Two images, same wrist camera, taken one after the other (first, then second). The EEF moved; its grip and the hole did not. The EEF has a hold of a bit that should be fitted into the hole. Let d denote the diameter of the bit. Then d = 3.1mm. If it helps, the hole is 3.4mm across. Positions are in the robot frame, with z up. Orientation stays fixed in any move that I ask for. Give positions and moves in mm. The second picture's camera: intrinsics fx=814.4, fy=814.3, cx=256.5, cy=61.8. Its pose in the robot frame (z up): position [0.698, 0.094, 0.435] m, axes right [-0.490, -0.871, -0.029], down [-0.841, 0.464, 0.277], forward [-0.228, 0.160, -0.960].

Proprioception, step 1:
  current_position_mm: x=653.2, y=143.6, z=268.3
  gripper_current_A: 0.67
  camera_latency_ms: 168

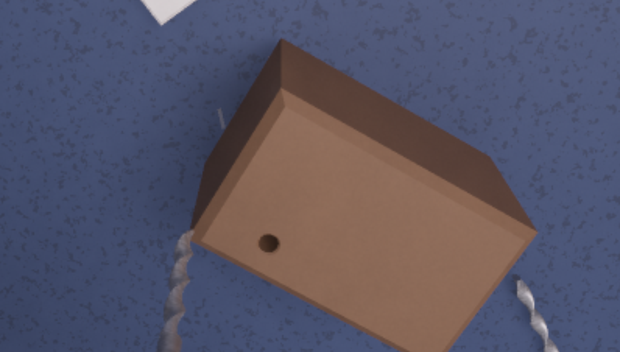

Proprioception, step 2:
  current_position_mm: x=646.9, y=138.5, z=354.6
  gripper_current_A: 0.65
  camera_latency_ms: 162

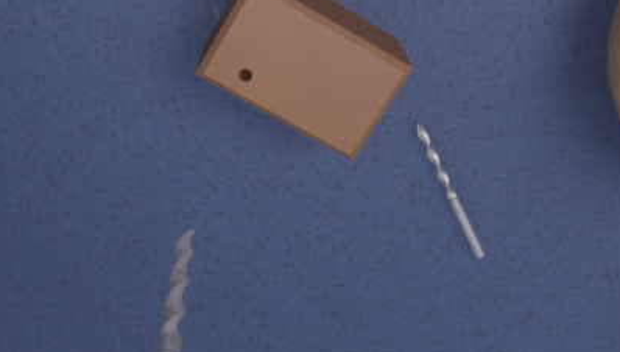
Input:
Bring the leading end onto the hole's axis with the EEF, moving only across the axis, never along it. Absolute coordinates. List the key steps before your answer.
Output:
Now at x=646.9, y=138.5, z=354.6
Move by x=-2.6, y=-5.2, z=0.0
x: 646.9 - 2.6 = 644.3
y: 138.5 - 5.2 = 133.3
z: 354.6 + 0.0 = 354.6
Answer: x=644.3, y=133.3, z=354.6
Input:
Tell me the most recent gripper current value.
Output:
0.65 A
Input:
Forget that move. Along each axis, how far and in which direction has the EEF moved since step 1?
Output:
x=-6.3, y=-5.1, z=86.3
